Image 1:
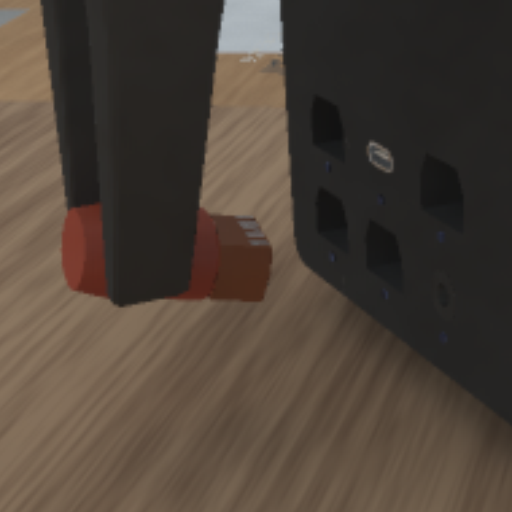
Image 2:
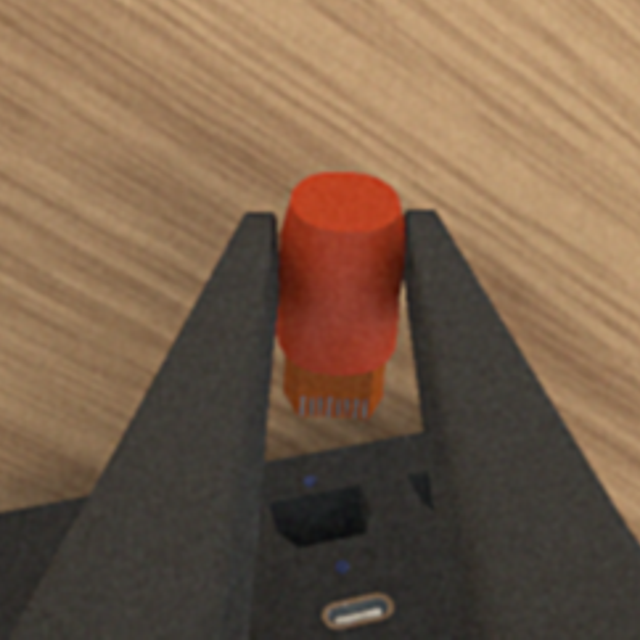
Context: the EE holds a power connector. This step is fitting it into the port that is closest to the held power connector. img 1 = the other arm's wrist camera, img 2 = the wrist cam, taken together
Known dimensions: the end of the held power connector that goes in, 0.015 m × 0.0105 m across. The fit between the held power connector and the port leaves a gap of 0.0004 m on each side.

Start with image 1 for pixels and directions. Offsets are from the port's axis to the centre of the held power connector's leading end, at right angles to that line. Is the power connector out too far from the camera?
No
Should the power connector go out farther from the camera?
Yes
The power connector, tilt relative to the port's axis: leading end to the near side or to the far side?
far side
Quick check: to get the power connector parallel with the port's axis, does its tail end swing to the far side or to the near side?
far side
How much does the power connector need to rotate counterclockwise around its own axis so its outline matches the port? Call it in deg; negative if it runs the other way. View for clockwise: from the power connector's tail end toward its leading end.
15.2
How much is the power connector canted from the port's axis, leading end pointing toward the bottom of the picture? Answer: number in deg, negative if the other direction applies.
12.2
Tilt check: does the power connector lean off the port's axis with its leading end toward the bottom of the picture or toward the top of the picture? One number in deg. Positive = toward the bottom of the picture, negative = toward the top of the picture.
12.2
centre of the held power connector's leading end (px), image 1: (257, 255)
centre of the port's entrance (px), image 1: (383, 254)
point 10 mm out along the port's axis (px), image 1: (336, 264)
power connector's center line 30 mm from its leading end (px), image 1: (100, 250)
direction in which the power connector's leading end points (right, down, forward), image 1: [0.89, 0.00, 0.45]
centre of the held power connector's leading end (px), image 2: (332, 390)
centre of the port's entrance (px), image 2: (323, 516)
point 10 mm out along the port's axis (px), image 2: (321, 462)
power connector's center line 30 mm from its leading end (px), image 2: (343, 230)
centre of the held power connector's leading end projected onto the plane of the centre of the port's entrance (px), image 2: (336, 535)
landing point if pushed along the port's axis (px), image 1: (380, 230)
